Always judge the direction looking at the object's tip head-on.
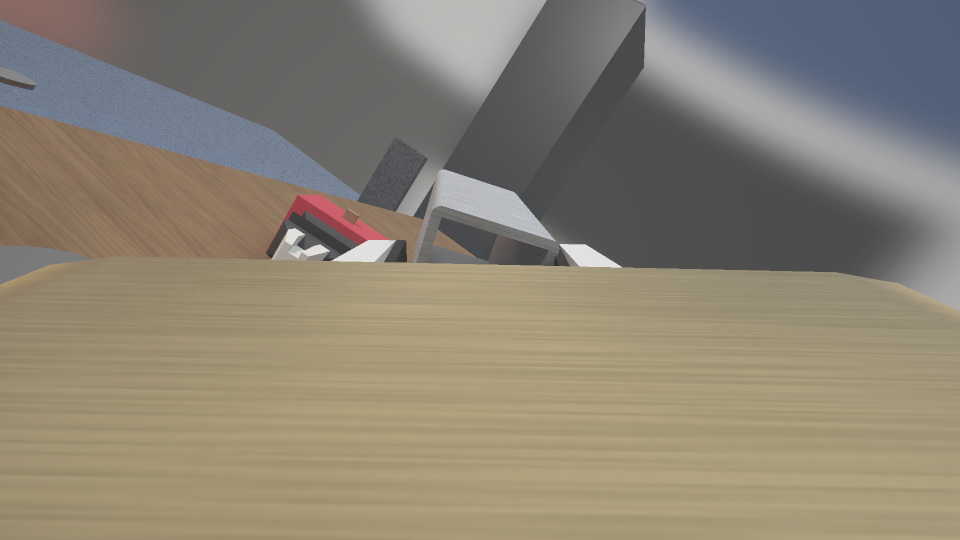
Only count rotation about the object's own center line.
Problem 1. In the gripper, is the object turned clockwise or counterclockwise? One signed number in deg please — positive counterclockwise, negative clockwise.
17

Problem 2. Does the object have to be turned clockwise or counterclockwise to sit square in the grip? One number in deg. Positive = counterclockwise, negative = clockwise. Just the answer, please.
-17

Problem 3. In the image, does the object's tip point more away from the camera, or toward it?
Away
